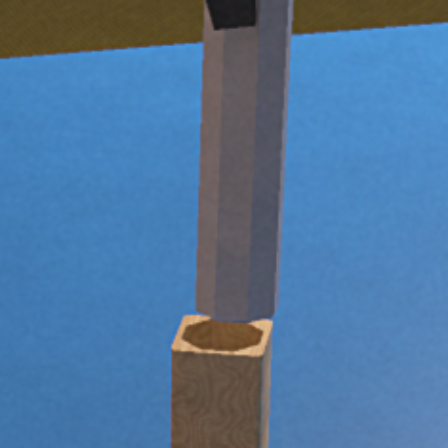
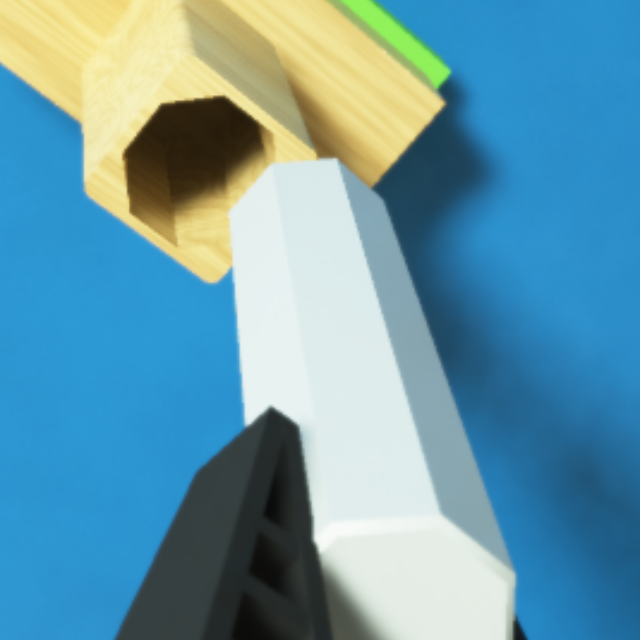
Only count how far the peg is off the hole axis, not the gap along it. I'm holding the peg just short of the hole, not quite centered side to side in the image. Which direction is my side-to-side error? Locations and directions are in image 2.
Rightward.
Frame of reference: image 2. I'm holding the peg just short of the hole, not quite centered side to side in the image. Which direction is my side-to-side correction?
Leftward.
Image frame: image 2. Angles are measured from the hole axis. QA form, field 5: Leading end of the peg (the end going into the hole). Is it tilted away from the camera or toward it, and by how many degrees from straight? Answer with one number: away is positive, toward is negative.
4°
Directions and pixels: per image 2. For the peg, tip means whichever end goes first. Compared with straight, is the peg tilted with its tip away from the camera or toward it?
It's tilted with its tip away from the camera.
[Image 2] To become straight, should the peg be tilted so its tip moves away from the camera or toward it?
It should be tilted so its tip moves toward the camera.
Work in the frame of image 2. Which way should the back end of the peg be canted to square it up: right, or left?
It should be canted right.
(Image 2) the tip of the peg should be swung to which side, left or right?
left
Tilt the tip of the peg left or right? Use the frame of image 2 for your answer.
Left
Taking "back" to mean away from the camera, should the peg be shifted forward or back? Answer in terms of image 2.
forward
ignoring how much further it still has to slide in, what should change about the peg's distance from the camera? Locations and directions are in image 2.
make it closer
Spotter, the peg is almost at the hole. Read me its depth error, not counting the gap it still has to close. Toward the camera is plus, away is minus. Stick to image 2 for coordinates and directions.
-7.8 mm
